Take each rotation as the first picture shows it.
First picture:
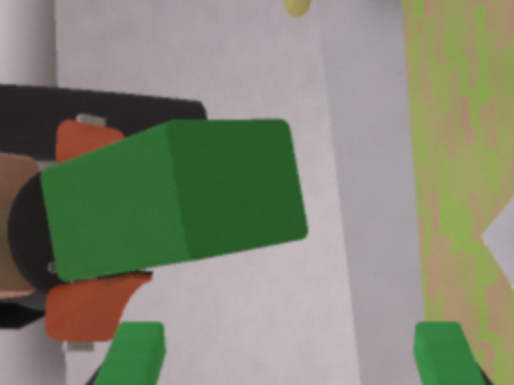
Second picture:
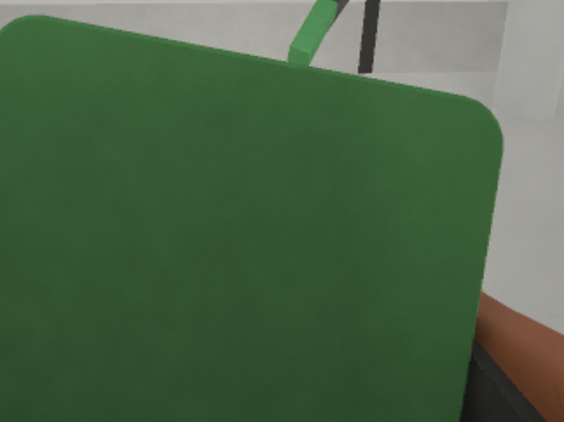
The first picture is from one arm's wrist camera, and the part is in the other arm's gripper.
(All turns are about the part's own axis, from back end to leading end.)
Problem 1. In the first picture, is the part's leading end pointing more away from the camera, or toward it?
toward
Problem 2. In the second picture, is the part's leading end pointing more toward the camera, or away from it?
away
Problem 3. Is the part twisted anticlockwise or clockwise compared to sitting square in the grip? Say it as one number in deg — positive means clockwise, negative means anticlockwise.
-15
